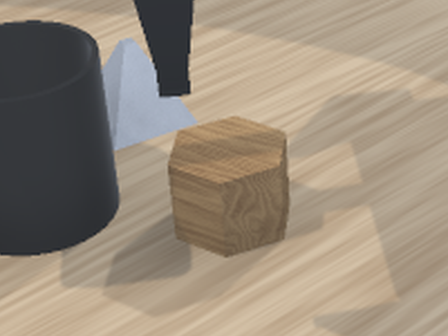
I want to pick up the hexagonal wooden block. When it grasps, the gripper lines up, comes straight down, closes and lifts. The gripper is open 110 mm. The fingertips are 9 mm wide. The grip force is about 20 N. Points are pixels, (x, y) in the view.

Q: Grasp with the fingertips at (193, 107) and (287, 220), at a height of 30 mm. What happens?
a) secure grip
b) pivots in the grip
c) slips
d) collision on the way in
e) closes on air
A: a
